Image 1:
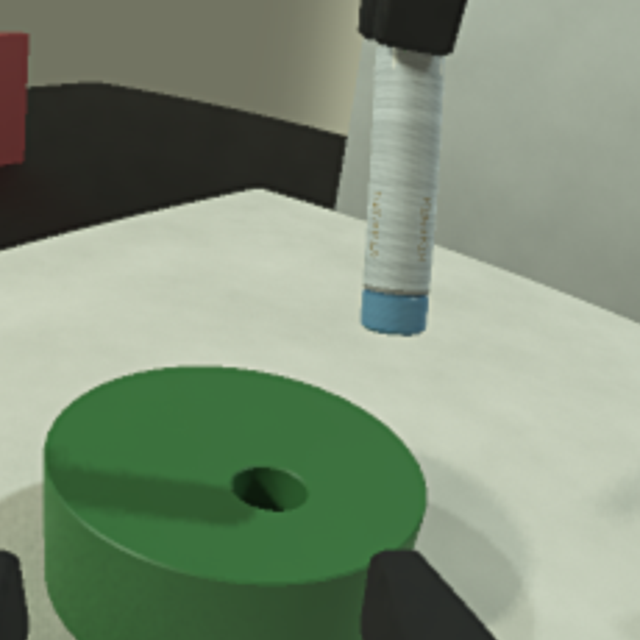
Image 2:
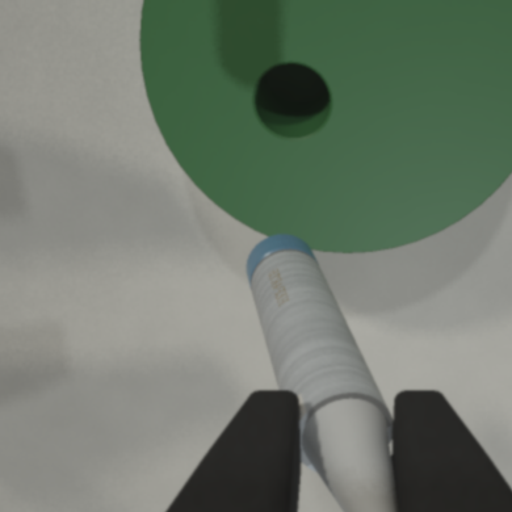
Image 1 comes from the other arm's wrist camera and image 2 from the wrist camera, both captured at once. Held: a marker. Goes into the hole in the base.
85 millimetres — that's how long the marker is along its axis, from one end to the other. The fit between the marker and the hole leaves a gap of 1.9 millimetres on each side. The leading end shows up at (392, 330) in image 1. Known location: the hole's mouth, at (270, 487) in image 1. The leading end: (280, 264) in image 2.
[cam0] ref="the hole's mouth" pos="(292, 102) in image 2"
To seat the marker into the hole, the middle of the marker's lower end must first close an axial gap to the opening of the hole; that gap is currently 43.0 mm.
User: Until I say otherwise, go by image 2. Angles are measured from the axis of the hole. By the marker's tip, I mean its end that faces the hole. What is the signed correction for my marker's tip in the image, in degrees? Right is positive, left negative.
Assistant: 12°

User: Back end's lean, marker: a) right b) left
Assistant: a

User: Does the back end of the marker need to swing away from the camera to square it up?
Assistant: Yes

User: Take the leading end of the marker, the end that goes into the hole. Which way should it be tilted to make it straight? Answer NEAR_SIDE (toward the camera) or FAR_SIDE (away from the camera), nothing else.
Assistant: NEAR_SIDE

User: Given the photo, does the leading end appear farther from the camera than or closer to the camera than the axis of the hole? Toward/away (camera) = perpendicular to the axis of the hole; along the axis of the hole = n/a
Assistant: farther
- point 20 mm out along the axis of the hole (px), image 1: (283, 412)
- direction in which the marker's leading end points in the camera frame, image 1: [-0.03, 0.93, 0.35]
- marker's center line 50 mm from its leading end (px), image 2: (332, 403)
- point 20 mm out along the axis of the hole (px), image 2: (287, 131)
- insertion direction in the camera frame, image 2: [0.00, -0.54, 0.84]
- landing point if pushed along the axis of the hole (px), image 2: (292, 180)
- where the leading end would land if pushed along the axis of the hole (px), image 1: (352, 497)
